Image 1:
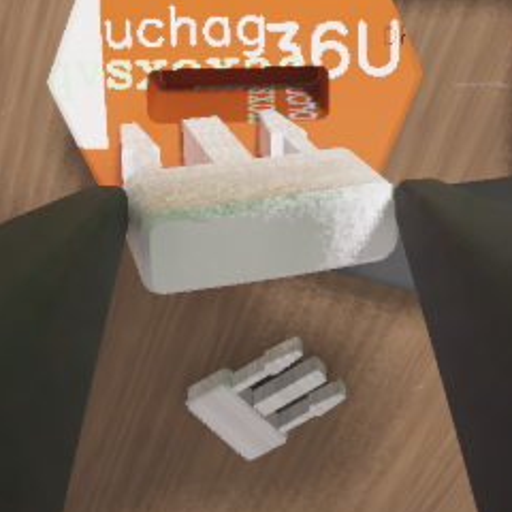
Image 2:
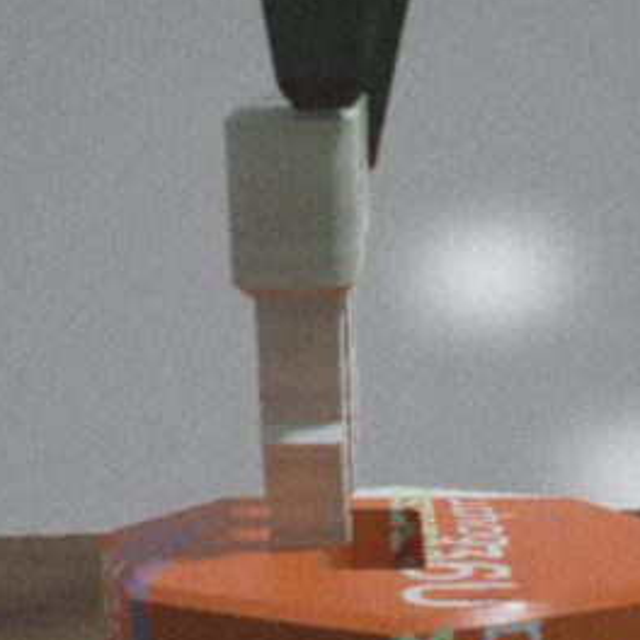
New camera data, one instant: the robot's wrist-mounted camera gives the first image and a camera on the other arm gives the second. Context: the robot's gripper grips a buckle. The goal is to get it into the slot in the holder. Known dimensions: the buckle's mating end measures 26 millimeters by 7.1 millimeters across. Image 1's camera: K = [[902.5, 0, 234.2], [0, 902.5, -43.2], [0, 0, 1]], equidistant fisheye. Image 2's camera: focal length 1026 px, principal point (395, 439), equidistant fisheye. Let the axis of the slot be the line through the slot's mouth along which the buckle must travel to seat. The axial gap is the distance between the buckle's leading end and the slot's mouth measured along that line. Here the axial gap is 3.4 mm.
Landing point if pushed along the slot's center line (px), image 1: (201, 132)
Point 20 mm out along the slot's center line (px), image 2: (376, 317)
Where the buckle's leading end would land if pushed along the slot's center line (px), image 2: (318, 522)
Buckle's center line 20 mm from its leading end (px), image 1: (235, 186)
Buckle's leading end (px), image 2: (318, 488)

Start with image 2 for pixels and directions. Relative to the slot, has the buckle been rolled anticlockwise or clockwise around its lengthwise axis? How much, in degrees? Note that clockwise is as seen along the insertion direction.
0°

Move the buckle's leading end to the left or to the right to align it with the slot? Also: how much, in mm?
5.5 mm right

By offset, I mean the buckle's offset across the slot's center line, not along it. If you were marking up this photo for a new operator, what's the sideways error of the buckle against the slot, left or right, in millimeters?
Left, 5.5 mm
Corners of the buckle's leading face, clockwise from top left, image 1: (120, 124), (275, 109), (275, 153), (122, 169)

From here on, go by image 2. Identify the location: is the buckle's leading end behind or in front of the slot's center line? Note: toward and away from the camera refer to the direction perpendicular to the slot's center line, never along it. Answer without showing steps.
Behind

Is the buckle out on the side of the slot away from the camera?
Yes
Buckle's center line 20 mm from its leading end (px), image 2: (310, 288)
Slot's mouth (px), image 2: (376, 534)

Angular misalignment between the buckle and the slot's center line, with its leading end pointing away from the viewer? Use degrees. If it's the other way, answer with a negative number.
16
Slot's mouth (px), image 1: (238, 95)
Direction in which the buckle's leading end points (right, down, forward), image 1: [-0.26, -0.11, 0.96]
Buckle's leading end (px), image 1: (199, 139)

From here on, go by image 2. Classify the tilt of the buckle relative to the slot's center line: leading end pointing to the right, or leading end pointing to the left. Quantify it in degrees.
1° right
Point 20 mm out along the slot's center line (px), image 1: (235, 136)
